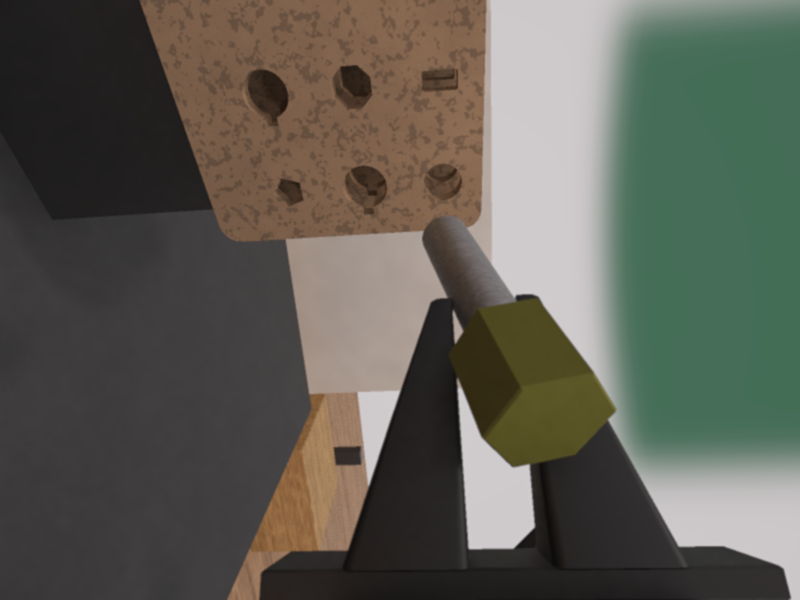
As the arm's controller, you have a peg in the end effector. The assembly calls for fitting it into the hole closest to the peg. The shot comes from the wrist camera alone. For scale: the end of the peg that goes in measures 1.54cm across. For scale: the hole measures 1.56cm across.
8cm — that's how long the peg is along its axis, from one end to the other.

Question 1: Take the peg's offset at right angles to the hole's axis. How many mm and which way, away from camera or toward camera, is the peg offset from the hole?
1.6 mm away from the camera.
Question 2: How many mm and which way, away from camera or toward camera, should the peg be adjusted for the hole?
1.6 mm toward the camera.
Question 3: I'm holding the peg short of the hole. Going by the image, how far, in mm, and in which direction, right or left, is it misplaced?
1.6 mm, left
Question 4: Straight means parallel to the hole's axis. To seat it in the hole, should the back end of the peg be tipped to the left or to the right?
left
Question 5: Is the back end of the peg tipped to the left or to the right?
right
